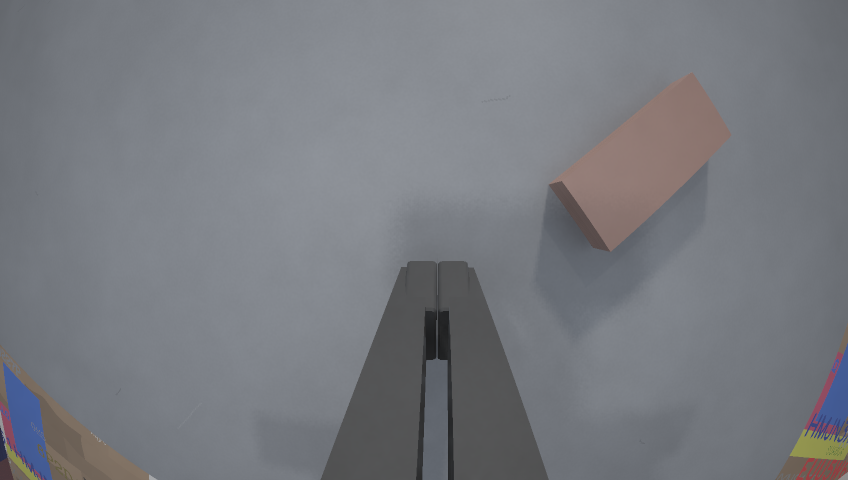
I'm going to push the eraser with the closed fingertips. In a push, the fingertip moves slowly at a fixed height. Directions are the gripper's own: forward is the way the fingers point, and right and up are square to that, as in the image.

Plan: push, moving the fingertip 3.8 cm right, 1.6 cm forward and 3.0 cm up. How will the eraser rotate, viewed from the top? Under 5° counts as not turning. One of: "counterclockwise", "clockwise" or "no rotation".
clockwise

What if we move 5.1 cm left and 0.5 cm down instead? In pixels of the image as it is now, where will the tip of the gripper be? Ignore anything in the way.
(247, 296)

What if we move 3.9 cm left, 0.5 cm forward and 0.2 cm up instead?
(289, 265)
